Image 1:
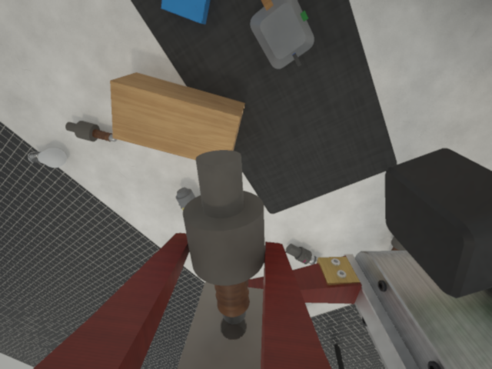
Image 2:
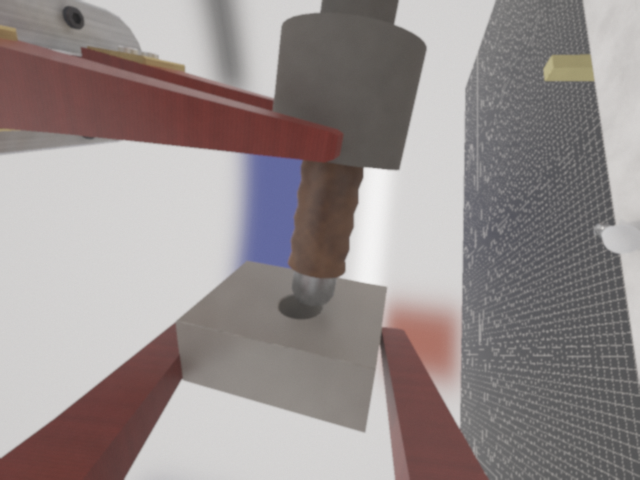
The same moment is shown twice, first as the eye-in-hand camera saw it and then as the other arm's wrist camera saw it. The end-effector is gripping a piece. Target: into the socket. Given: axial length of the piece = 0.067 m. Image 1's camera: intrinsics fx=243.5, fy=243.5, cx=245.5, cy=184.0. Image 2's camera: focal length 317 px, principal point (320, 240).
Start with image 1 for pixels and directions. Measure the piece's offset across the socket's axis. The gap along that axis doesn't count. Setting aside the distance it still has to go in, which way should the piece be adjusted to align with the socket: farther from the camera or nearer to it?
Nearer
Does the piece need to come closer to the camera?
Yes.
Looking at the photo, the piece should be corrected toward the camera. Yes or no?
Yes
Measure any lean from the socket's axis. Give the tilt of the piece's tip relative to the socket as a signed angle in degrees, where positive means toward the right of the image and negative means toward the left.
+4°
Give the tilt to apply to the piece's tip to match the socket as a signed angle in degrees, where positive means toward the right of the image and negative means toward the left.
-4°
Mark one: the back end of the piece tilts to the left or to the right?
left
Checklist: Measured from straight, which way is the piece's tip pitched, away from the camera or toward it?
The tip is pitched 5° toward the camera.
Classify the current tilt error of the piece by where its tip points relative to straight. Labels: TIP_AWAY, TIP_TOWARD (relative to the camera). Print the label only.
TIP_TOWARD
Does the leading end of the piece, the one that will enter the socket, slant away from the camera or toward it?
toward
